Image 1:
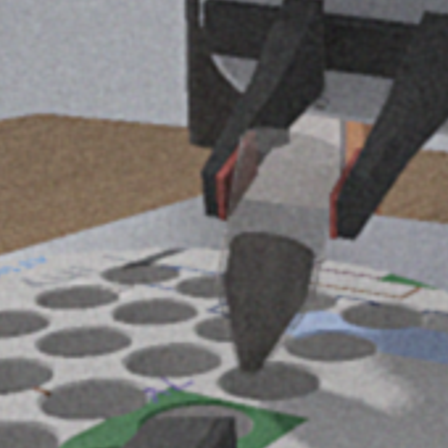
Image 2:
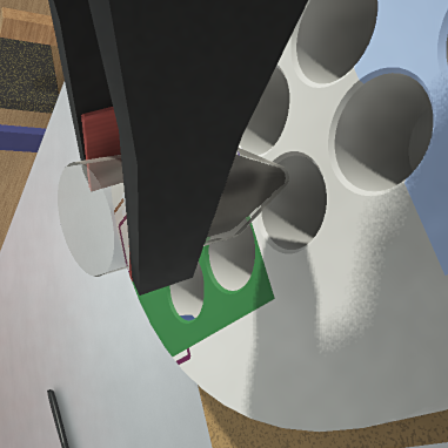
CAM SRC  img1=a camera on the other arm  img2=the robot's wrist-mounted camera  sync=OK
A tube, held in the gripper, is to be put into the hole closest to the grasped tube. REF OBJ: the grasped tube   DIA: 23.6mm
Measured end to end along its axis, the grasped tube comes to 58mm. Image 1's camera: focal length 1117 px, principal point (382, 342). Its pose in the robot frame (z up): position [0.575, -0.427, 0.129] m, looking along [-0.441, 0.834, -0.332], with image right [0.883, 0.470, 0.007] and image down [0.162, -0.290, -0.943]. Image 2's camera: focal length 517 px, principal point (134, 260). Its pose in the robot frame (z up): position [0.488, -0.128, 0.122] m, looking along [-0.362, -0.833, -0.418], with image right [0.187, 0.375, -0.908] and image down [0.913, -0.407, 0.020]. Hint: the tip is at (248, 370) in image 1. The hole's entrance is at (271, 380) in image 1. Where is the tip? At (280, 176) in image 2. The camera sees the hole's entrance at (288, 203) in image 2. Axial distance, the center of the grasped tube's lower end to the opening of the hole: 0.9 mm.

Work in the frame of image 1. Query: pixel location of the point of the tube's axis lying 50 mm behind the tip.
(287, 178)
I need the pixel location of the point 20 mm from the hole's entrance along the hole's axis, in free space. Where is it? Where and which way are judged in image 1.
(269, 301)
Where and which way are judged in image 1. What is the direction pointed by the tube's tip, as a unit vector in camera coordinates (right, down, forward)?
[-0.23, 0.88, 0.42]
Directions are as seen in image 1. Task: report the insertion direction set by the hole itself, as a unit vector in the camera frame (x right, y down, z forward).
[-0.01, 0.94, 0.33]
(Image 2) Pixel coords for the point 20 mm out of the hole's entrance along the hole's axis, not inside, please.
(222, 200)
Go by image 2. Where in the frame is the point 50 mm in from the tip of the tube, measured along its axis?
(115, 213)
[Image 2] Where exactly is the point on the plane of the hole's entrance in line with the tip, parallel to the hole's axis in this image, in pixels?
(282, 176)
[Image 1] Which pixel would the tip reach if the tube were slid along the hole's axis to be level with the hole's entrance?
(249, 373)
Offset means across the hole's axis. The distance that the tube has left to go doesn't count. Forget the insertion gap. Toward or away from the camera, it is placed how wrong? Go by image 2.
Too far away from the camera
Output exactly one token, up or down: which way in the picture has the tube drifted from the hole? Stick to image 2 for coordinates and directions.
up
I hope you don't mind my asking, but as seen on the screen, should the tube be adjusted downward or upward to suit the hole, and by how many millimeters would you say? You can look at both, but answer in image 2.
Downward, 7 mm
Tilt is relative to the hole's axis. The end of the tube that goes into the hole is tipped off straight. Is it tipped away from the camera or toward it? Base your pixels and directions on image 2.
away
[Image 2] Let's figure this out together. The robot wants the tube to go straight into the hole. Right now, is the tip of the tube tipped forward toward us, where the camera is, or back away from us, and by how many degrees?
Back away from us, 8 degrees.
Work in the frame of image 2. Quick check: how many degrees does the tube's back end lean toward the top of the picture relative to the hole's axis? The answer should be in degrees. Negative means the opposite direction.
-11
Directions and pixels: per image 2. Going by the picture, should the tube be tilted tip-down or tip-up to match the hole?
tip-down
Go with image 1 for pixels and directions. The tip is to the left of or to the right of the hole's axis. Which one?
left
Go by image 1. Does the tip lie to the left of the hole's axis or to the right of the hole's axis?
left
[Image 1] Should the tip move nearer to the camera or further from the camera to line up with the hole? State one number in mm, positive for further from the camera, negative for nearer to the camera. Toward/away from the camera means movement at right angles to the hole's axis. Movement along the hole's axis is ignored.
-5
